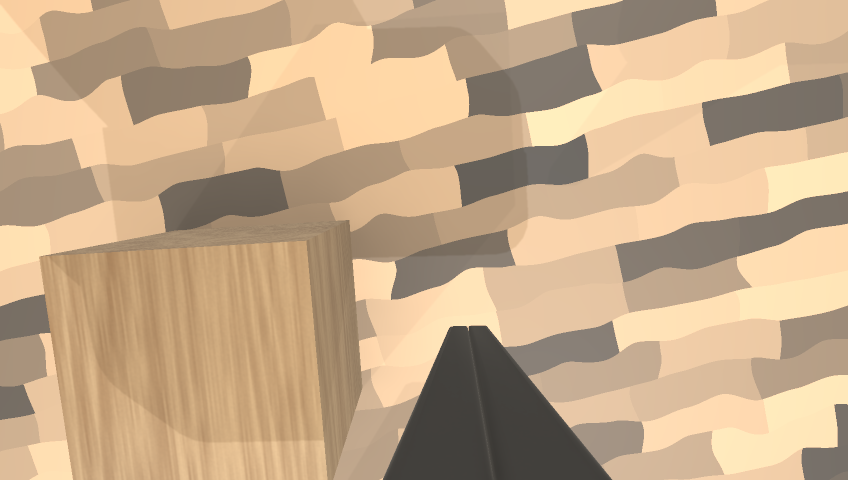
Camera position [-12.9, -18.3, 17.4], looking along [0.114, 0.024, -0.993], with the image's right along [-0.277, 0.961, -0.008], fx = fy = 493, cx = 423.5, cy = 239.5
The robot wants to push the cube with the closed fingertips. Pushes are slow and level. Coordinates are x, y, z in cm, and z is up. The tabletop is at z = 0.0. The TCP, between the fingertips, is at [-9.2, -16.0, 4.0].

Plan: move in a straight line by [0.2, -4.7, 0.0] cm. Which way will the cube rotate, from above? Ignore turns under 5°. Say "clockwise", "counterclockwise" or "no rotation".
counterclockwise
